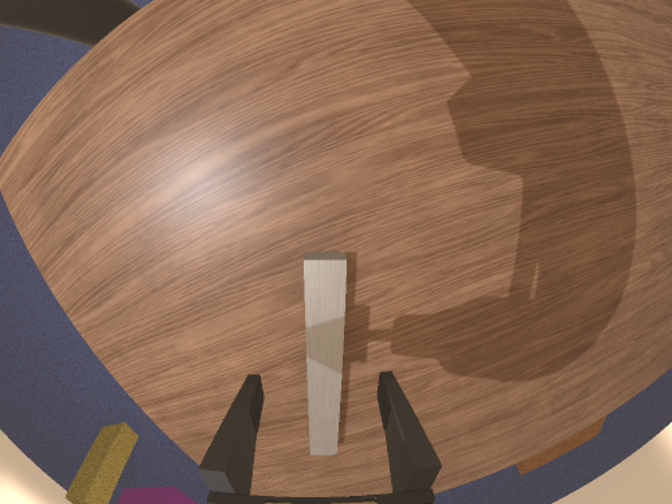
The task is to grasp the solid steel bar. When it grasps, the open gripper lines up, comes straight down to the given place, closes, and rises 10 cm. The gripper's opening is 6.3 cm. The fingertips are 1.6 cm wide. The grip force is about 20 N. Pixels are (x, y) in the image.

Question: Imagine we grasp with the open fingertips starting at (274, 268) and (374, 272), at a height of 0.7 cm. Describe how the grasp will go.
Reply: It swings in the fingers, since they grip too far from its center of mass.
